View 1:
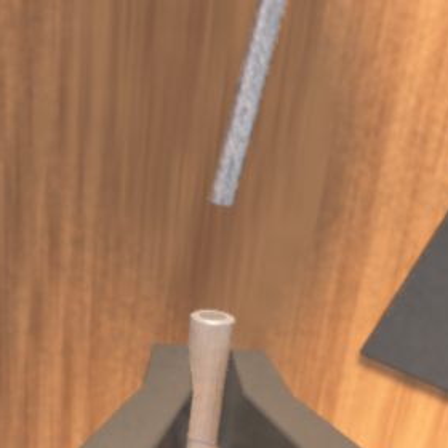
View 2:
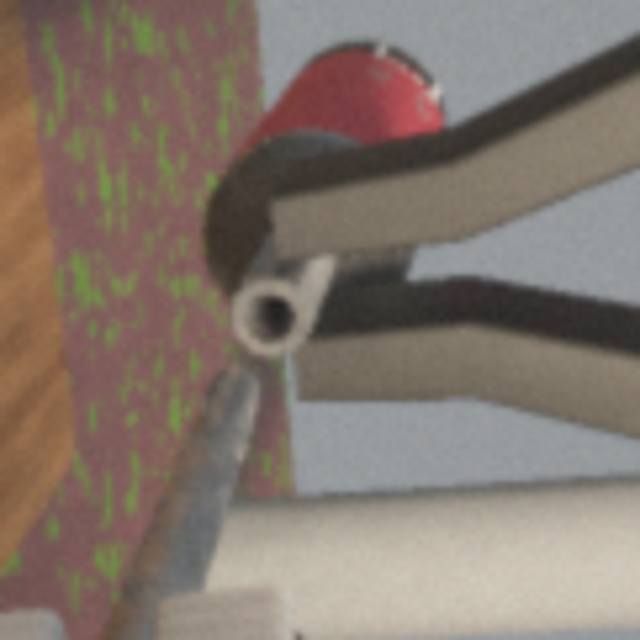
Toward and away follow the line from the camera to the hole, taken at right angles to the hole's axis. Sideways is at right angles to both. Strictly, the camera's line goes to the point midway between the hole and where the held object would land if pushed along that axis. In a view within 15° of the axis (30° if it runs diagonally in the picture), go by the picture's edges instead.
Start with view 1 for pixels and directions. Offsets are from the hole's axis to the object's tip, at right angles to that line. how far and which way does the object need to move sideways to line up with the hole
1.3 mm right

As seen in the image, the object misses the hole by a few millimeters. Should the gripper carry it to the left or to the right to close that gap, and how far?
To the right, 1.3 mm

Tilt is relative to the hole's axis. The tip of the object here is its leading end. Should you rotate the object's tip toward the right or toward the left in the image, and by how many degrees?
Toward the right, 7.7°

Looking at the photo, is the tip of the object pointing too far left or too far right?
It's pointing too far left.

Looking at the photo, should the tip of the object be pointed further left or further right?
It should be pointed further right.

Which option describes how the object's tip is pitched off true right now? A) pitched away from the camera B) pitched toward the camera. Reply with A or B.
A
